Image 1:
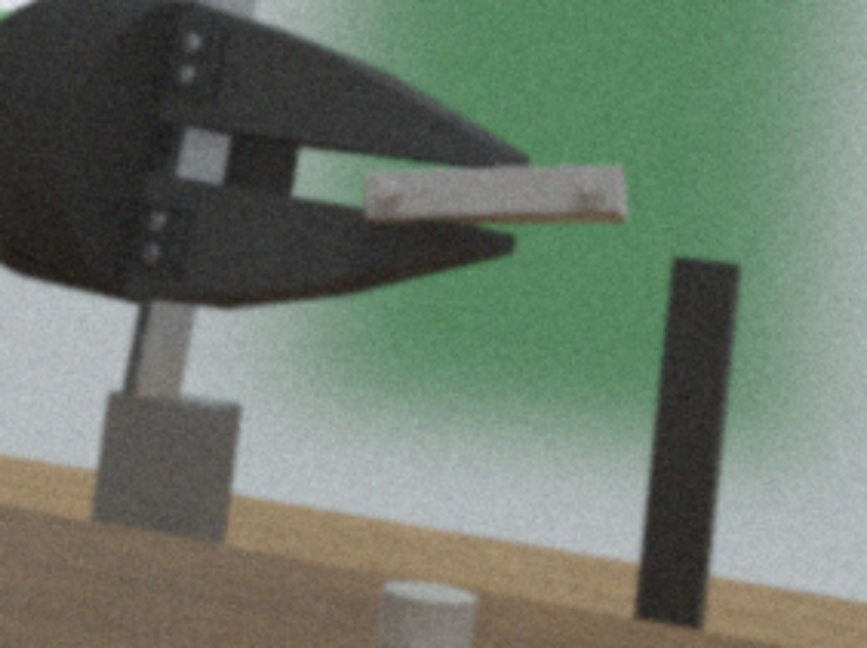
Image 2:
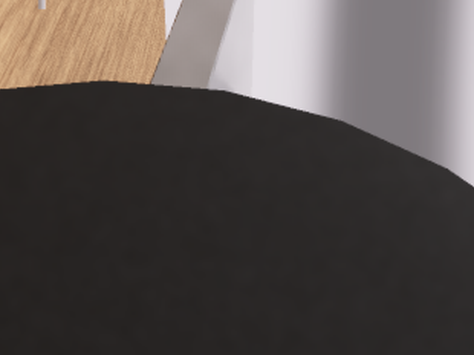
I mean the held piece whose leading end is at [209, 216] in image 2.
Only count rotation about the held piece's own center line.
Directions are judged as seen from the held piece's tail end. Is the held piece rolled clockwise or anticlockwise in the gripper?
Clockwise
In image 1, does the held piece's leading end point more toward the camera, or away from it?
Toward
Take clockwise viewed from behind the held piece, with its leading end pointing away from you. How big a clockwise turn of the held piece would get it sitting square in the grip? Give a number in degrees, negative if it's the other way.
-11
